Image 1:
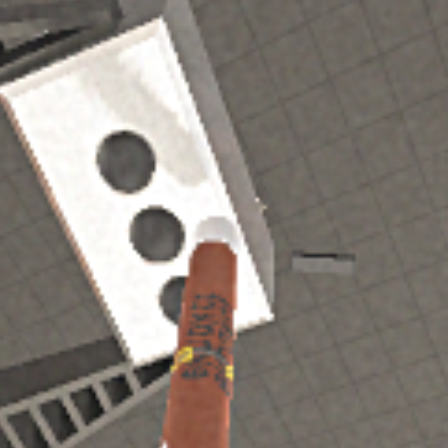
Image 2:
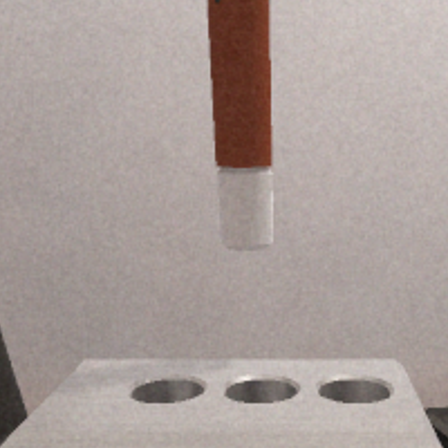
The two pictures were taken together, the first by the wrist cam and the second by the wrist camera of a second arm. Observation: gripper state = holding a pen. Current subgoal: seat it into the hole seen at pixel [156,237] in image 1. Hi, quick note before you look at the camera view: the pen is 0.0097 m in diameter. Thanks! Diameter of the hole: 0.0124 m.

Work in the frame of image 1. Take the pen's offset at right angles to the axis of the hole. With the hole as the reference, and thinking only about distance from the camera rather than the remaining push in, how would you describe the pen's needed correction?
Further from the camera

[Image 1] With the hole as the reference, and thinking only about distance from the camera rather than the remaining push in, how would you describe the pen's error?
Closer to the camera than the target

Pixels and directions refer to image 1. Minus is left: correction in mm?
-12 mm
